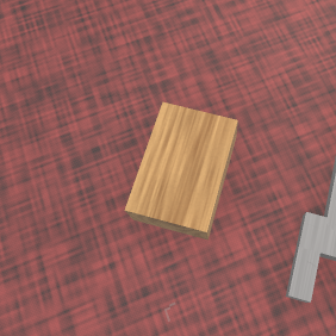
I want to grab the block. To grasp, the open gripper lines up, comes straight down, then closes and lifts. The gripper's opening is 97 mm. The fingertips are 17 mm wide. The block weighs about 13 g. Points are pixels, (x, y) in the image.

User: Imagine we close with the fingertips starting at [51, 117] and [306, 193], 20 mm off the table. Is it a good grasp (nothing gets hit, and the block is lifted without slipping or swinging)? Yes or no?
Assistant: No
